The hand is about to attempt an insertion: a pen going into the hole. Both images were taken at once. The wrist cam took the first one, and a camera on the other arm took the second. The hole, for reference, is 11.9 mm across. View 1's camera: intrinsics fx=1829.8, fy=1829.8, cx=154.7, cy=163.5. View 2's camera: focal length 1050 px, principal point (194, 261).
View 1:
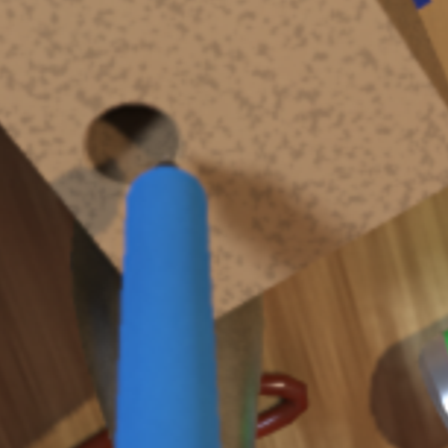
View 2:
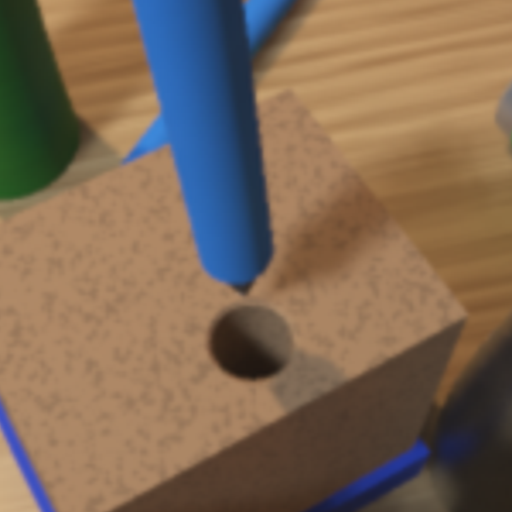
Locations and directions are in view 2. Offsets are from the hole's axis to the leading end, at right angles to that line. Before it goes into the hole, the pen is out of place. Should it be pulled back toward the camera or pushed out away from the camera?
Pulled back
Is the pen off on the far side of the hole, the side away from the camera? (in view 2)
Yes
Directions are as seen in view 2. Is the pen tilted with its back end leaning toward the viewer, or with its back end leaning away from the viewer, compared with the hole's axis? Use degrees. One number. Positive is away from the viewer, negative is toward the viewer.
-3
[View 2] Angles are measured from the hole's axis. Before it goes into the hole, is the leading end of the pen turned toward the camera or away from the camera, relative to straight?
away
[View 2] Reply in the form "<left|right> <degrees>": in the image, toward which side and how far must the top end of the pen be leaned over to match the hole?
right 5
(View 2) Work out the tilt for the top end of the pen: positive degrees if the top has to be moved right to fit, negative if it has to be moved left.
+5°
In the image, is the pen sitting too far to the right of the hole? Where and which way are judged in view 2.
No
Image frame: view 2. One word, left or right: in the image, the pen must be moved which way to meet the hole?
right
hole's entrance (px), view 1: (132, 146)
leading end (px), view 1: (166, 159)
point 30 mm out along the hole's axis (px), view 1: (145, 274)
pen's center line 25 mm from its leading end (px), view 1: (166, 250)
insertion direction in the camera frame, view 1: [-0.06, -0.49, 0.87]
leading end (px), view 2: (244, 294)
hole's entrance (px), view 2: (252, 340)
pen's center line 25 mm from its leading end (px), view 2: (226, 200)
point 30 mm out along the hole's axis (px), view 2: (257, 223)
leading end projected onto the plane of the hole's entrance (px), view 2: (244, 314)
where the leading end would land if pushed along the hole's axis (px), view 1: (163, 136)
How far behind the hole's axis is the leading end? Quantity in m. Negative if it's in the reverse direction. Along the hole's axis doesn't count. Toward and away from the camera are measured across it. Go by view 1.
-0.001
